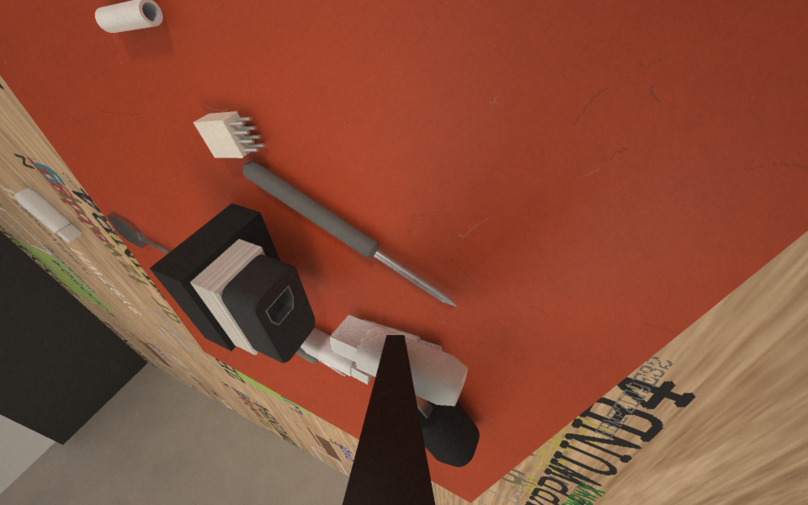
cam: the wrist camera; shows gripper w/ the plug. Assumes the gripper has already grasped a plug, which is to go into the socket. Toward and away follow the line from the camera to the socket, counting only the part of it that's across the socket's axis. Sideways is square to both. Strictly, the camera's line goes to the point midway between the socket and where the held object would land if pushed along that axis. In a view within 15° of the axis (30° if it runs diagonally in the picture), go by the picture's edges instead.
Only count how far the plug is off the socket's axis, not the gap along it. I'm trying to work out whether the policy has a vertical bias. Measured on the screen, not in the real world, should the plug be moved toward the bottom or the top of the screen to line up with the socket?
Top
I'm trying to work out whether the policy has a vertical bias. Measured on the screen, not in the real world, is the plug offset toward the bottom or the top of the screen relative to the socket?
Bottom
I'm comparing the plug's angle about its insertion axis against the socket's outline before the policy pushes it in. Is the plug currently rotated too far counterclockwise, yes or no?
No.
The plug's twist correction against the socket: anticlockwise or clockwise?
The twist correction is anticlockwise.
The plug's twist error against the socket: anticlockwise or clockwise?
The twist error is clockwise.
